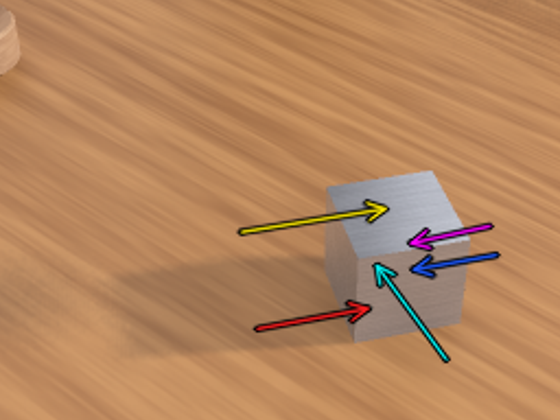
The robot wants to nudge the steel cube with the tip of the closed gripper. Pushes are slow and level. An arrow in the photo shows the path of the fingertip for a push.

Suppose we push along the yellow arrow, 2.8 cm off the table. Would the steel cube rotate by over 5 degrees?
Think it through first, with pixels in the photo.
The push goes from (241, 232) to (385, 208).
In the photo, it goes mostly right.
The center of mass is at (393, 255). Projected to the push's height, it's at (394, 239).
The push's line passes above the center of mass.
Pushing right, above the center of mass, turns it clockwise.
Answer: Yes.
